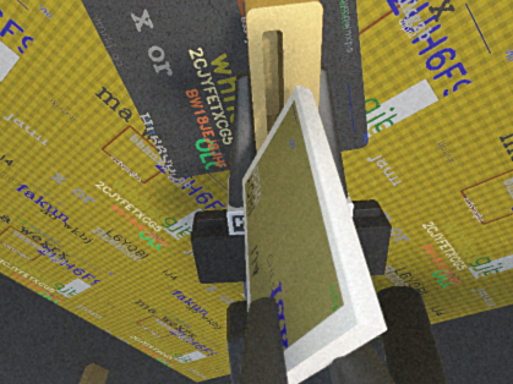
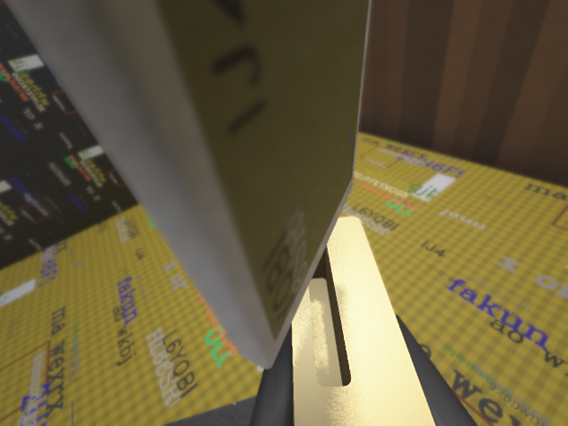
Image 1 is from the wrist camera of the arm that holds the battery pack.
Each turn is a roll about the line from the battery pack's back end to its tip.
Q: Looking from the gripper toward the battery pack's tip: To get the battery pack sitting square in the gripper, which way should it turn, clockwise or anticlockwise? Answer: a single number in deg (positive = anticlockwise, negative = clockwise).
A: +26
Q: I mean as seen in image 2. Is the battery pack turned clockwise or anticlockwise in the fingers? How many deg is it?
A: clockwise, 26°
